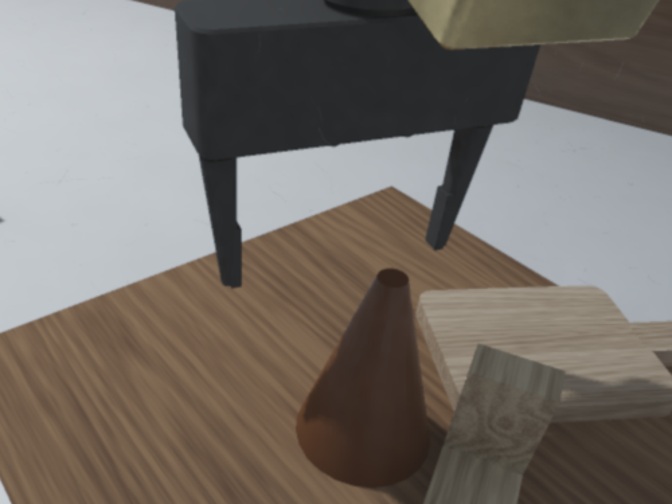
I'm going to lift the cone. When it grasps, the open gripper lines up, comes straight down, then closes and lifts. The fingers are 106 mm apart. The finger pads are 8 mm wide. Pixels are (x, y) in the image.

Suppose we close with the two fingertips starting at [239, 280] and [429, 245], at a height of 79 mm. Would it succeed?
No.
